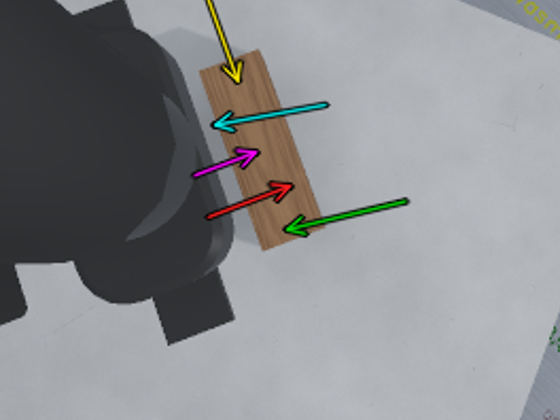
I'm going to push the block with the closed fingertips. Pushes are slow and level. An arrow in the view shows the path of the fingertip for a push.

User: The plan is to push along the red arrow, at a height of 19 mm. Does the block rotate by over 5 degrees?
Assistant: Yes.
